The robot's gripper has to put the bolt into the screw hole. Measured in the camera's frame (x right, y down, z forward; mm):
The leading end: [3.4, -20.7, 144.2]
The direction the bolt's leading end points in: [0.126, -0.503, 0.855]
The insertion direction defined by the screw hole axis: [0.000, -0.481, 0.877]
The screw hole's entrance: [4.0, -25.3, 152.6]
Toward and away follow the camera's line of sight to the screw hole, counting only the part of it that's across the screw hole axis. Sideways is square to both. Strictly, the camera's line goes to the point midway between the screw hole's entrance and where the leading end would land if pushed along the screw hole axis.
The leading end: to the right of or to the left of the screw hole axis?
left
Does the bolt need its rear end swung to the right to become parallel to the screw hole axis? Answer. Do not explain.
yes
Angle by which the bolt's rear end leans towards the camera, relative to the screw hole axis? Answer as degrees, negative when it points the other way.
-1
